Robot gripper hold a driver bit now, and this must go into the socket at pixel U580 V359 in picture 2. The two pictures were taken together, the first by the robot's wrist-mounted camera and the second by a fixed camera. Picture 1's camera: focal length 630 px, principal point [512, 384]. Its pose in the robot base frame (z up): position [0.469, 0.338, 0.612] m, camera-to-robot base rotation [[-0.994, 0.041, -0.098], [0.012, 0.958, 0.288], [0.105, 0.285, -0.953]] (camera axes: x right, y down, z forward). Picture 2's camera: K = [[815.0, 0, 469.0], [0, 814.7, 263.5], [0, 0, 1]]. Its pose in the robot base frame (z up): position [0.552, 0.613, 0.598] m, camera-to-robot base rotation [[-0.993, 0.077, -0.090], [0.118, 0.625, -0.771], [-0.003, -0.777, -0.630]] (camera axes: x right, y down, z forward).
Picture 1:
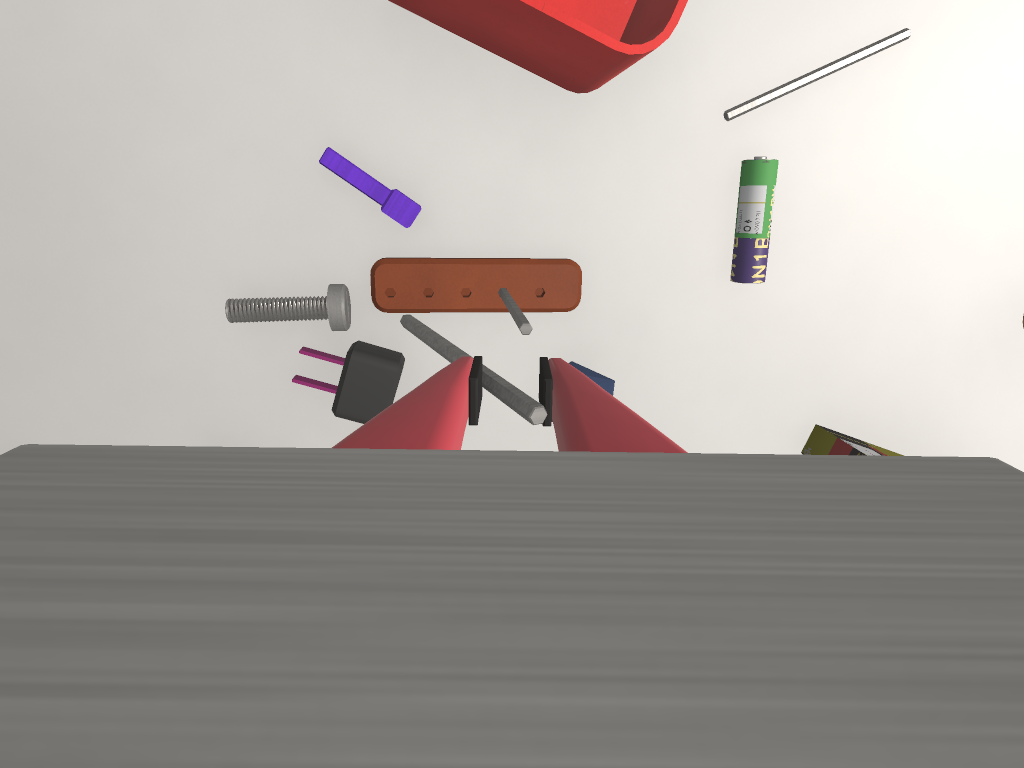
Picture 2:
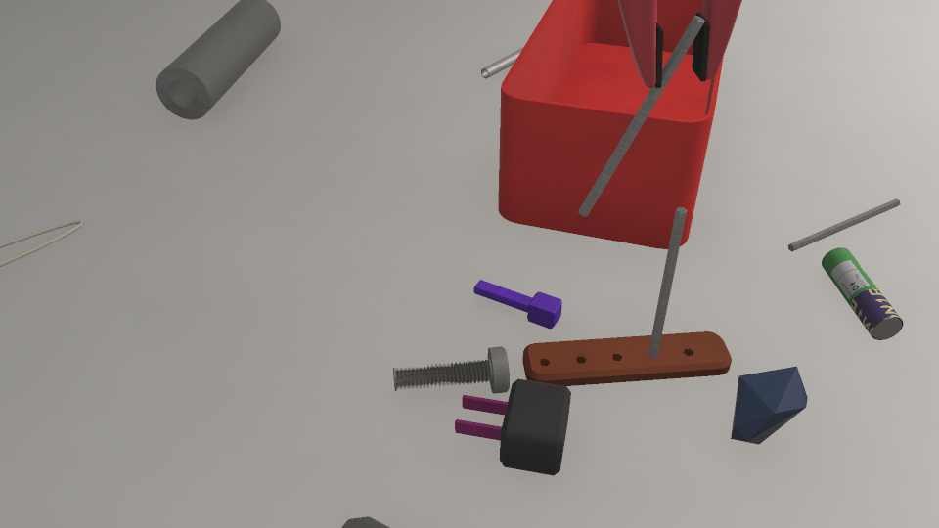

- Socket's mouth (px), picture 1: [428, 292]
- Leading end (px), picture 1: [406, 320]
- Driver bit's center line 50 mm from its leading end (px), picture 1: [474, 369]
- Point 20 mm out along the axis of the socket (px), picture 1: [427, 300]
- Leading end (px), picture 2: [583, 213]
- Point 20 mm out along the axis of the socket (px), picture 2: [584, 325]
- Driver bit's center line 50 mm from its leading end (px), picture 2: [650, 101]
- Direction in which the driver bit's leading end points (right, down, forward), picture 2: [-0.36, 0.71, 0.60]
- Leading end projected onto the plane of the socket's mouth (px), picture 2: [568, 356]
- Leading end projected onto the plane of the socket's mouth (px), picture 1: [416, 286]
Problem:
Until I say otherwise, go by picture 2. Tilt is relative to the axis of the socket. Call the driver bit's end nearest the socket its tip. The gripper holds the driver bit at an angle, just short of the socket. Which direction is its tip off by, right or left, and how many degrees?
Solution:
Left, 21 degrees
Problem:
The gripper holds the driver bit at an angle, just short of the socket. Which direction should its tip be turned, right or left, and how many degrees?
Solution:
Right, 21 degrees
